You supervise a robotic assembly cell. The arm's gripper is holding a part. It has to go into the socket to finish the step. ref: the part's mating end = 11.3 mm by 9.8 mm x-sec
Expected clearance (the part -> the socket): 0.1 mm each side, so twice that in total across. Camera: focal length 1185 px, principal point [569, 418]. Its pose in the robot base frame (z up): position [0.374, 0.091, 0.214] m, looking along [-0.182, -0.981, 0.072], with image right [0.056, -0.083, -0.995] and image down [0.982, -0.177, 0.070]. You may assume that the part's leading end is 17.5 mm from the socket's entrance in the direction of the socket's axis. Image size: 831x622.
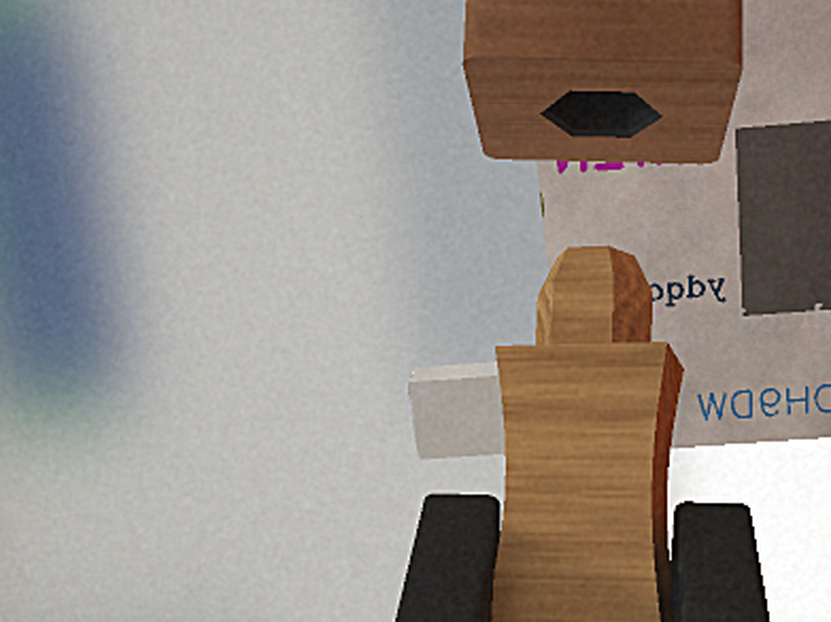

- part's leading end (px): [595, 257]
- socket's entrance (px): [601, 115]
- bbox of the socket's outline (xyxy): [549, 93, 654, 135]
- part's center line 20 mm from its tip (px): [589, 461]
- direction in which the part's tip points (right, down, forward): [0.03, -0.98, 0.17]
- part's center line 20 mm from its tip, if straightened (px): [589, 461]
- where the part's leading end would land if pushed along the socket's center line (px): [600, 88]

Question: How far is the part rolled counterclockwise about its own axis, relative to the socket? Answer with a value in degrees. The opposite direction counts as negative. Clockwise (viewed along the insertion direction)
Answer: +12

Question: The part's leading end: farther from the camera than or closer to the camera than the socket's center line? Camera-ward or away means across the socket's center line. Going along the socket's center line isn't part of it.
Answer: closer

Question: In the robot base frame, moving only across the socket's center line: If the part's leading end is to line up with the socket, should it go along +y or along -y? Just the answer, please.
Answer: -y

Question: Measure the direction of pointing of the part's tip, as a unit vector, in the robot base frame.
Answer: [-1.00, 0.00, -0.09]

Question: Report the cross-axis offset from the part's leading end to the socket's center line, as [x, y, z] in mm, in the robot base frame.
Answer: [0.0, -6.2, 0.3]

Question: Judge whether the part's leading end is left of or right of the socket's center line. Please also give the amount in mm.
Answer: 0.2 mm left

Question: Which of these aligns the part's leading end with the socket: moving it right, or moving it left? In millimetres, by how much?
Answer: 0.2 mm right
